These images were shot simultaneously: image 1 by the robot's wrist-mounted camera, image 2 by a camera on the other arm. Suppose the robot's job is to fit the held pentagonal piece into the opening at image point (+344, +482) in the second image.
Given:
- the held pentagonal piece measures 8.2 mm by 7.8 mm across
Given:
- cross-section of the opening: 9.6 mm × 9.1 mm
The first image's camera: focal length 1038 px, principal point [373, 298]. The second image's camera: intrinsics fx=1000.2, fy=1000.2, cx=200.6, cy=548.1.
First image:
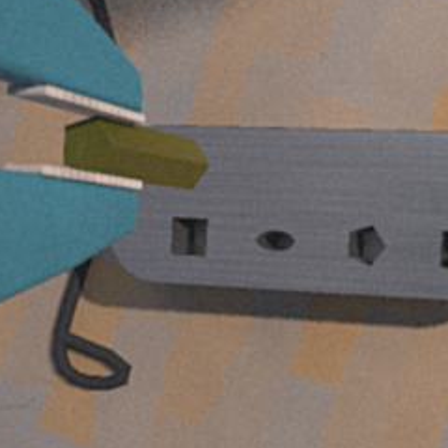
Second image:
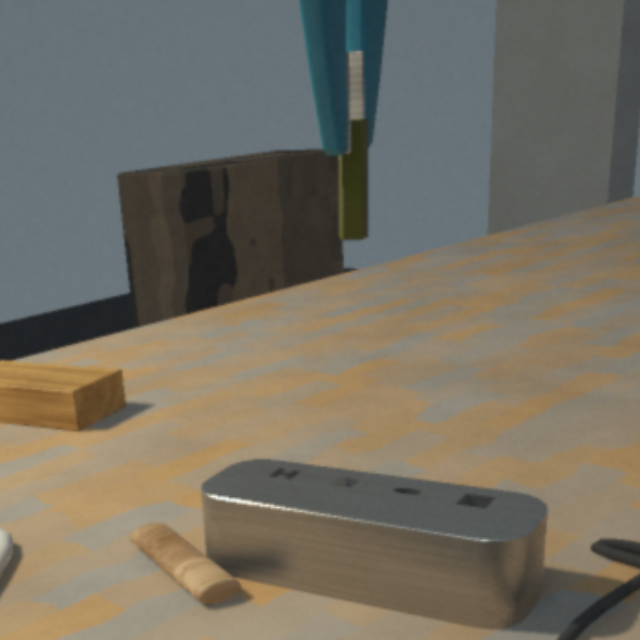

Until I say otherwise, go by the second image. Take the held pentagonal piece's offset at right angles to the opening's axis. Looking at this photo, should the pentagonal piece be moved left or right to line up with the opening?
It should be moved left.

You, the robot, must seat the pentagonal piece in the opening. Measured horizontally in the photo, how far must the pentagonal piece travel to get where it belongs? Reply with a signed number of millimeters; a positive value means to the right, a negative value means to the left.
-4.2 mm

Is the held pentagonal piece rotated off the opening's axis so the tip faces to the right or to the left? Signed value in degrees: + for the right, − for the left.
-0.5

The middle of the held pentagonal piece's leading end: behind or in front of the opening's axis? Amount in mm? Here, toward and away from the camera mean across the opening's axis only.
In front, 14.3 mm

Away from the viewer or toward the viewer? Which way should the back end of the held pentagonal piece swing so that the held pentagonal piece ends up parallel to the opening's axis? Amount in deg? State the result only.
Toward, 0.7 degrees

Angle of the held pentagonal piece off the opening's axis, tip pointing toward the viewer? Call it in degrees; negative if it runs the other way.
0.7
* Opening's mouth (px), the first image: [365, 245]
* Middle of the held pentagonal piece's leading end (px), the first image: [186, 164]
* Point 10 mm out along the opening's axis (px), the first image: [354, 244]
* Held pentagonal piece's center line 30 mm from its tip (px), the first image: [91, 146]
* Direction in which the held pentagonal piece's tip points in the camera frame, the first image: [0.25, -0.05, 0.97]
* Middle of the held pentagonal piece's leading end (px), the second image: [353, 238]
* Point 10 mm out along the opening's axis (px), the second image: [343, 453]
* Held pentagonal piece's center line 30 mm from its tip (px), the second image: [352, 124]
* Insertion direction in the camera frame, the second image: [0.08, 0.91, 0.41]
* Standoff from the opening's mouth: 79.5 mm
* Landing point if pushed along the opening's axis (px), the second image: [357, 498]
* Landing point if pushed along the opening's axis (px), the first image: [326, 196]

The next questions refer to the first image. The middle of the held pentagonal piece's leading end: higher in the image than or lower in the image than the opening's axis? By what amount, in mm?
Higher, 10.0 mm

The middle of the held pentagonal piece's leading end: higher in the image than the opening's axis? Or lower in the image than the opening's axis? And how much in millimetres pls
Higher, 10.0 mm

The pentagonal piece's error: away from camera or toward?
Away from the camera.
